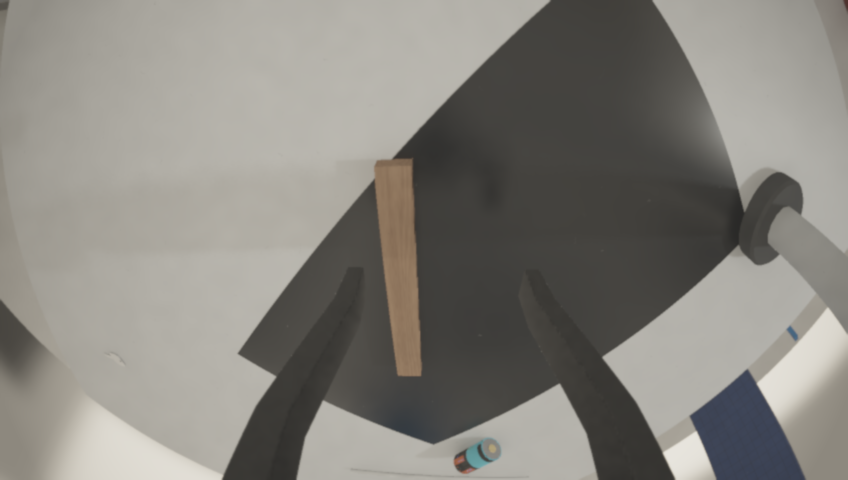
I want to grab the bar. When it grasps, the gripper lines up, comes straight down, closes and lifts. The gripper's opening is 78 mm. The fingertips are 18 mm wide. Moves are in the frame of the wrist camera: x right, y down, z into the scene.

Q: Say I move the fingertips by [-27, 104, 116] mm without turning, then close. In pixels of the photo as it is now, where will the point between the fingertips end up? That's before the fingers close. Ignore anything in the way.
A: [405, 380]

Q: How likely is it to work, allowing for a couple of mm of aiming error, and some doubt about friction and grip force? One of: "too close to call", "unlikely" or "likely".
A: unlikely

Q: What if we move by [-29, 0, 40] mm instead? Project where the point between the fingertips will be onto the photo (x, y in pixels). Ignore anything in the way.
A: [392, 274]

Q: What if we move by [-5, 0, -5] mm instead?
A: [435, 284]

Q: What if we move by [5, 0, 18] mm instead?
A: [451, 278]

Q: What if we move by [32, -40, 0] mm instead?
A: [508, 201]

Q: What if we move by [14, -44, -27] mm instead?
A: [483, 185]

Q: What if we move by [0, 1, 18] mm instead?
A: [442, 280]

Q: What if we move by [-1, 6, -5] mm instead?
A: [443, 297]

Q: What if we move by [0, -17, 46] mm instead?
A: [439, 247]
